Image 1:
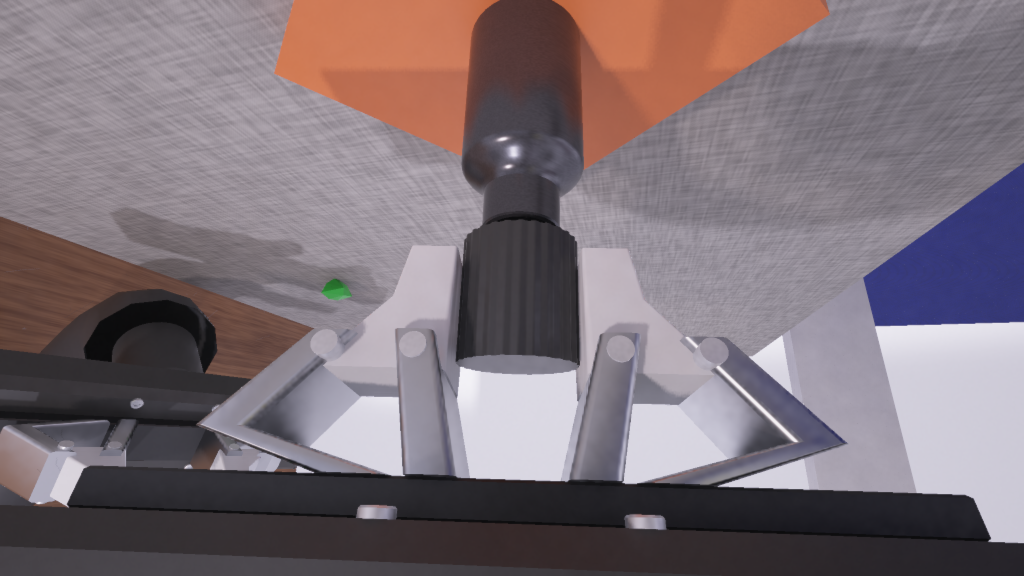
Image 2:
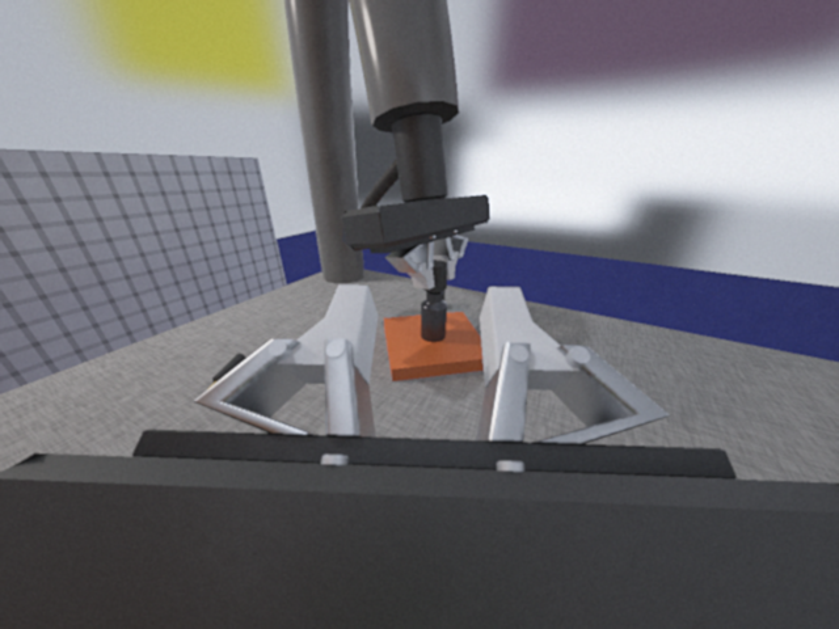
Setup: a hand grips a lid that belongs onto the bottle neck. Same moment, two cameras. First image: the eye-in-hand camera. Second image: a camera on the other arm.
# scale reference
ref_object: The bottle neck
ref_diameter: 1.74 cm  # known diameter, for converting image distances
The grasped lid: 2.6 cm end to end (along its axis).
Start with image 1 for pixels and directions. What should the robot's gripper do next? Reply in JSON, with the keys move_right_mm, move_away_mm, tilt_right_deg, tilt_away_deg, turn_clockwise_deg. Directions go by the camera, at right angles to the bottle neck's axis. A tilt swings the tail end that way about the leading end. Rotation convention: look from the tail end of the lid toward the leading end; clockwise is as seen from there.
{"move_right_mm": 0.0, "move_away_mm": -0.1, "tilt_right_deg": 0, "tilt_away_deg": 0, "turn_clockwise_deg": 0}
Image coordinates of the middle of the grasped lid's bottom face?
(520, 246)
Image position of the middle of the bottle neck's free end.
(520, 231)
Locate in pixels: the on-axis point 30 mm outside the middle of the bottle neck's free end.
(517, 366)
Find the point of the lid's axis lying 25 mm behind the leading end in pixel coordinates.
(517, 359)
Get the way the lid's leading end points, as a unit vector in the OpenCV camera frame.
[0.03, -0.94, 0.33]
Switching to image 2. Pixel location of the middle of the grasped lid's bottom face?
(434, 287)
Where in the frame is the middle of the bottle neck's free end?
(434, 291)
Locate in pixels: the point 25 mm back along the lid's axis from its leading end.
(435, 264)
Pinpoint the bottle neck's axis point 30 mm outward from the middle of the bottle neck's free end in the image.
(435, 263)
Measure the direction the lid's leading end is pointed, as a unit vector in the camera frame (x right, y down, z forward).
[-0.01, 0.89, 0.46]
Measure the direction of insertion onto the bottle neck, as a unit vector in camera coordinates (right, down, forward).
[-0.01, 0.89, 0.45]
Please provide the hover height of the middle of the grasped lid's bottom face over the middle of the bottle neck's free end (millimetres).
3.5 mm
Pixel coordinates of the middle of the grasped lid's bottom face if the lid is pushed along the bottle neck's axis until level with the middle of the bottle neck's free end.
(434, 291)
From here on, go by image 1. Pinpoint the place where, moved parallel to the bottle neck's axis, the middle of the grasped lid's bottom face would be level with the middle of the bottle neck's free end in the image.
(520, 231)
